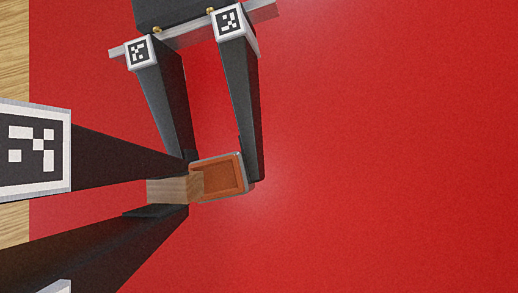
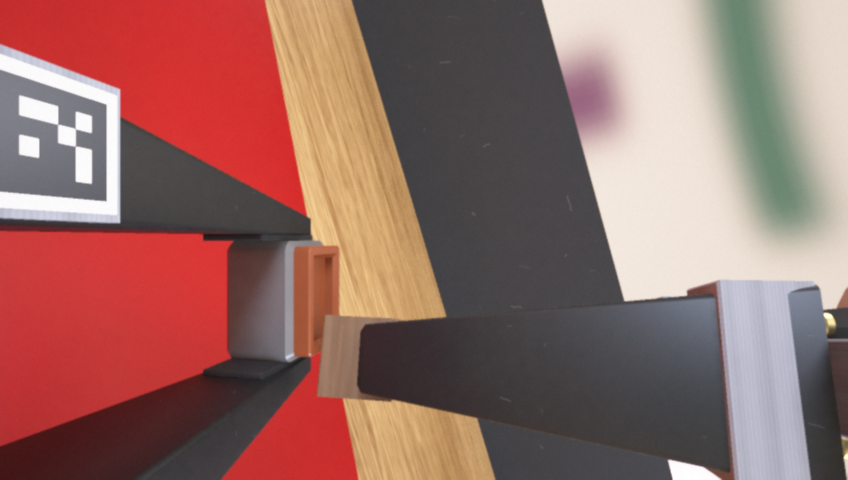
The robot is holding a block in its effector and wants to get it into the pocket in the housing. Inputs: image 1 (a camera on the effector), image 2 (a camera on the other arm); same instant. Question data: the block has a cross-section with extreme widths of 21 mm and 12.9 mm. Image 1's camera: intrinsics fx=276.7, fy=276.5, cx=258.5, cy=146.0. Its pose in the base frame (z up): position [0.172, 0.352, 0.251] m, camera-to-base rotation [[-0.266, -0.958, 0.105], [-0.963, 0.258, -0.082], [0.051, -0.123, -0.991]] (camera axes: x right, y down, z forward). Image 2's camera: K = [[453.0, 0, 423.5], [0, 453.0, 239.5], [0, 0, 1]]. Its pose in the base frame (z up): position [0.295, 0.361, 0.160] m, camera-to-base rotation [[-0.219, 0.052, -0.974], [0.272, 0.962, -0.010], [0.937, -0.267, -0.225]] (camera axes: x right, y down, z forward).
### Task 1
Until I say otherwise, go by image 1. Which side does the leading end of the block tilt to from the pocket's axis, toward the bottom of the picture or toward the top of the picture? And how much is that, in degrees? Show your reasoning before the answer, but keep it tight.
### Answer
Leading end at (186, 183)
20 mm back along its center line: (166, 190)
If it were straight, that would be at (166, 187)
The difference has a component of 2.5 px toward the bottom of the picture
At about 2.13 px/mm, that's 2.5 / 2.13 = 1.2 mm
Its rear end leans asin(1.2 / 20) = 3° that way, so its leading end points toward the top of the picture
Answer: Up, 3°
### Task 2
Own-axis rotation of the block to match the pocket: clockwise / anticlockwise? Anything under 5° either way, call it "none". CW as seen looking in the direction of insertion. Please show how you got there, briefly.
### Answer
Across its leading end, its midline runs from (185, 171) to (186, 195)
Matched to the pocket, that would run from (183, 171) to (188, 194)
So it's rolled about 12° clockwise
Answer: Anticlockwise
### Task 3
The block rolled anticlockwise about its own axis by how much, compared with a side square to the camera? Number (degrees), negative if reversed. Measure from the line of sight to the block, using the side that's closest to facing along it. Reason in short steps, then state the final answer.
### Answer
Across its leading end, its midline runs from (185, 171) to (186, 195)
Square to the camera, that would run from (182, 171) to (190, 194)
So it's rolled about 19° clockwise
Answer: -19
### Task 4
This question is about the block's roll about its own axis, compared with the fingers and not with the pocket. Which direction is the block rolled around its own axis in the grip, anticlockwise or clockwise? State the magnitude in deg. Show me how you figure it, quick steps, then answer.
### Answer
Across its leading end, its midline runs from (185, 171) to (186, 195)
Square in the fingers, that would run from (185, 171) to (186, 195)
So it's rolled about 0°
Answer: 0°
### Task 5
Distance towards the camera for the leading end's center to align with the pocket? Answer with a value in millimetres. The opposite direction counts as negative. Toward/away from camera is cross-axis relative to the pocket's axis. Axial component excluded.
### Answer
15.6
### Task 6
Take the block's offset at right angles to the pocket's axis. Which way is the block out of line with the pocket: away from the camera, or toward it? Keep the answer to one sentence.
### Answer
It is out of line away from the camera.
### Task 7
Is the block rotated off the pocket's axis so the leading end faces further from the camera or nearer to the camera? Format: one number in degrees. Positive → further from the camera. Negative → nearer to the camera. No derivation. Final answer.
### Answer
-2
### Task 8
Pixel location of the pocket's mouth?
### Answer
(213, 178)
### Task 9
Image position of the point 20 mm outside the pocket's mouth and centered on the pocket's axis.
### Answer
(198, 182)
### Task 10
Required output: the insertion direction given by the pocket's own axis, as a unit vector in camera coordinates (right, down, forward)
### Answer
[0.20, 0.02, 0.98]
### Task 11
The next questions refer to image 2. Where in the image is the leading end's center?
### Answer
(328, 354)
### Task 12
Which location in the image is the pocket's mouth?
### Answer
(326, 297)
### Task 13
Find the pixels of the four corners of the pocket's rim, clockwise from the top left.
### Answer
(315, 259), (335, 257), (335, 332), (315, 342)
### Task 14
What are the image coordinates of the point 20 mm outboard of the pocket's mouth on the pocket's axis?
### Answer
(395, 299)
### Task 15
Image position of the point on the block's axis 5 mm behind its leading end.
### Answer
(345, 355)
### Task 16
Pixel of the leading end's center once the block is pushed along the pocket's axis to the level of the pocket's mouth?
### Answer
(324, 353)
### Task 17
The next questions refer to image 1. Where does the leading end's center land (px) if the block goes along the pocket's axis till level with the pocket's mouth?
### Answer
(186, 182)
